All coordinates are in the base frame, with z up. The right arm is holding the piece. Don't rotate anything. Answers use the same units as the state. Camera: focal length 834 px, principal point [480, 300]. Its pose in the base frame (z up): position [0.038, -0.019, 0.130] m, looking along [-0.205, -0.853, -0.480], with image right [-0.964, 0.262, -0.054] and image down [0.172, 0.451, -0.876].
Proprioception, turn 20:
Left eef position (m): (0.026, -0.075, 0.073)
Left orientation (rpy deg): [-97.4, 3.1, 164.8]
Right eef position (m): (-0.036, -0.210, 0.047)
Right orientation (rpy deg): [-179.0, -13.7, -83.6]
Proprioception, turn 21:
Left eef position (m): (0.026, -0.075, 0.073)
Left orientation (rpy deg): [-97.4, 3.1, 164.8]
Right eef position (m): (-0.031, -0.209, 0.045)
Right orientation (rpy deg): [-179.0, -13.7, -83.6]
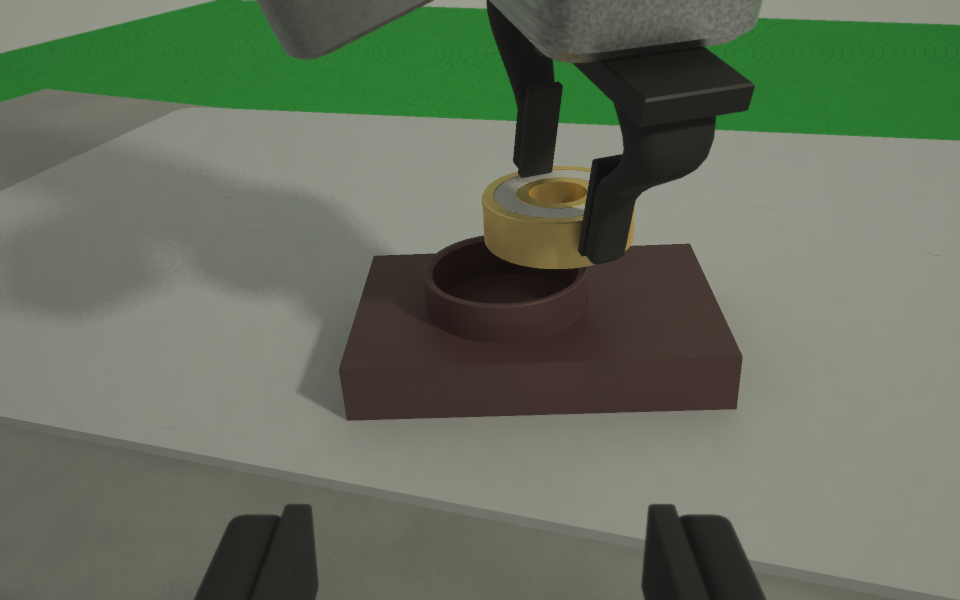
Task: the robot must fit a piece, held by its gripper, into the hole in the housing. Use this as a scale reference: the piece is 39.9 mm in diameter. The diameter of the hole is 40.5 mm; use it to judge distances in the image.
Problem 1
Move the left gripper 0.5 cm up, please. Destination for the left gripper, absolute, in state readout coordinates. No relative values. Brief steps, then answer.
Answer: Now at (0.026, -0.075, 0.073)
Move by (0.000, 0.000, 0.005)
x: 0.026 + 0.000 = 0.026
y: -0.075 + 0.000 = -0.075
z: 0.073 + 0.005 = 0.078
Answer: (0.026, -0.075, 0.078)

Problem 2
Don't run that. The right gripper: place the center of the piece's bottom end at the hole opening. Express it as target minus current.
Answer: (0.014, -0.006, -0.010)
